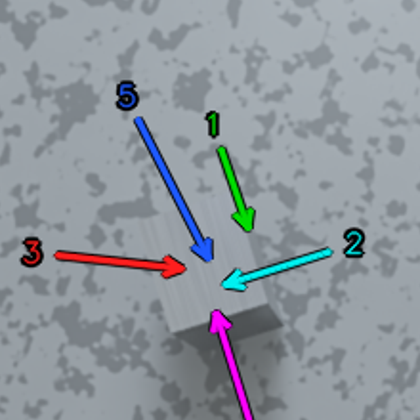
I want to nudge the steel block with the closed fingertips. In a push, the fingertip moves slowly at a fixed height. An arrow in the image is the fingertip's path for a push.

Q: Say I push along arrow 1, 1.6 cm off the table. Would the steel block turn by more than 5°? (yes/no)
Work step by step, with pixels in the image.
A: The push goes from (221, 149) to (248, 227).
In the image, it goes mostly down.
The center of mass is at (216, 278). Projected to the push's height, it's at (219, 281).
The push's line passes right of the center of mass.
Pushing down, right of the center of mass, turns it clockwise.
Answer: yes
